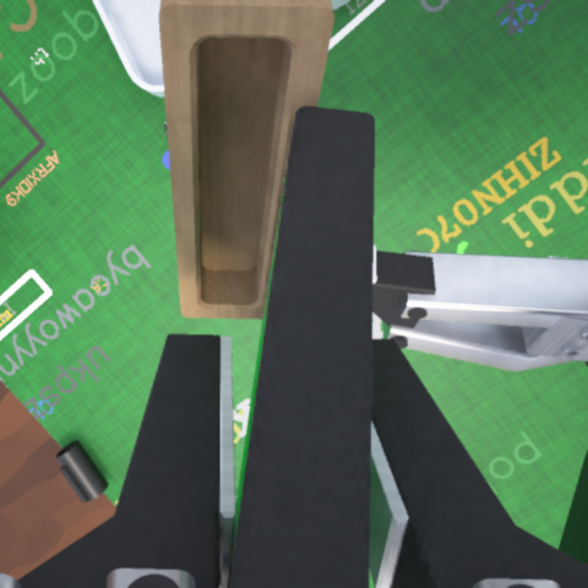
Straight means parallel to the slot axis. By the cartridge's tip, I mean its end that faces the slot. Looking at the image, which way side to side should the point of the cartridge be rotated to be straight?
Left
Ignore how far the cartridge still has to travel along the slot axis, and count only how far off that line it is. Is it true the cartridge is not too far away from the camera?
No
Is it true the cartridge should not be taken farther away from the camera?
Yes
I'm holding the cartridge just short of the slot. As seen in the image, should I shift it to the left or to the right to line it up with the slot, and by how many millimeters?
To the left, 12 mm
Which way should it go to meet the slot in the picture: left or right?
Left
